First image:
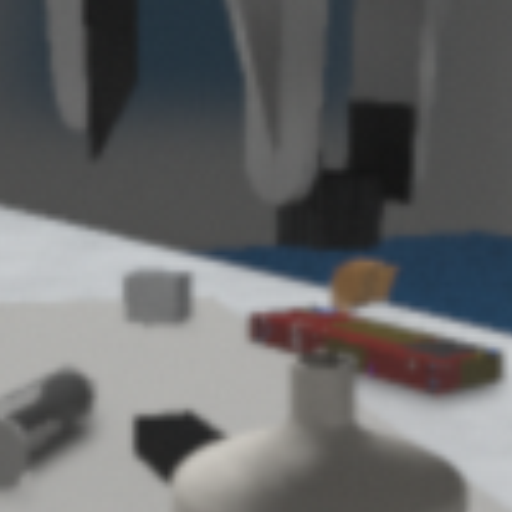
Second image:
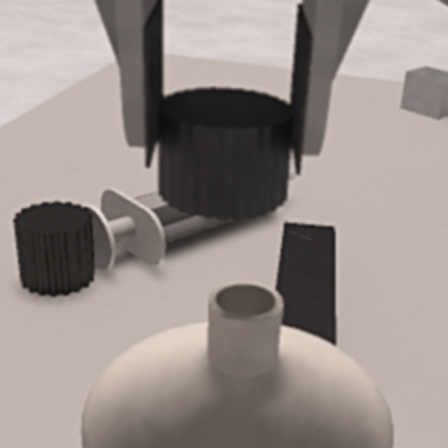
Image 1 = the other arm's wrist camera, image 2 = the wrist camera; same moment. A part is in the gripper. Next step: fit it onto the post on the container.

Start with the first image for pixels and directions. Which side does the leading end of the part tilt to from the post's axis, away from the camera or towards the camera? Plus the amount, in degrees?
0°
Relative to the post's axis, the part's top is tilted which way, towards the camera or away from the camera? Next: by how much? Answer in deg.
0°
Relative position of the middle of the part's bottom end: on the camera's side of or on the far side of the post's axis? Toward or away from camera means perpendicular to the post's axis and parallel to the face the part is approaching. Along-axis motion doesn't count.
camera's side
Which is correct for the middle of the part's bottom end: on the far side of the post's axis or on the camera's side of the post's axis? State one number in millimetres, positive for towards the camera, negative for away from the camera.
9.3
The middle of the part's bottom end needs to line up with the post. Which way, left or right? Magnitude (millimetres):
0.5 mm left
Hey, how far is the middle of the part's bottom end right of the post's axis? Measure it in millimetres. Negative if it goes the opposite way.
0.5
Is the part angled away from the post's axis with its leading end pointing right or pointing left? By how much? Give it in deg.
0°
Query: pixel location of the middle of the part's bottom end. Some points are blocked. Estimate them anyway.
(328, 243)
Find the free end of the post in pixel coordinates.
(322, 359)
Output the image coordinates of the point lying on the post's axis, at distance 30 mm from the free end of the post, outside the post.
(327, 211)
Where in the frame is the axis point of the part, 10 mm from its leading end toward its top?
(330, 191)
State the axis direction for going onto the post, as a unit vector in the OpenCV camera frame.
[-0.04, 0.98, 0.18]
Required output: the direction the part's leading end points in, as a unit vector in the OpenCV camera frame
[-0.04, 0.98, 0.18]
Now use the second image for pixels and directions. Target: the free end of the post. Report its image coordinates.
(245, 299)
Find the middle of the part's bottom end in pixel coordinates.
(223, 191)
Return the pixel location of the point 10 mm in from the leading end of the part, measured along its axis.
(225, 130)
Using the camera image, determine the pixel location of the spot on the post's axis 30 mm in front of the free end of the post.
(254, 144)
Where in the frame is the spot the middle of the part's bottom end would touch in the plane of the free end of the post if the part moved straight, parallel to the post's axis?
(218, 322)
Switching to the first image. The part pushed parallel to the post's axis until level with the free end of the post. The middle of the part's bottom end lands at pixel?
(324, 370)
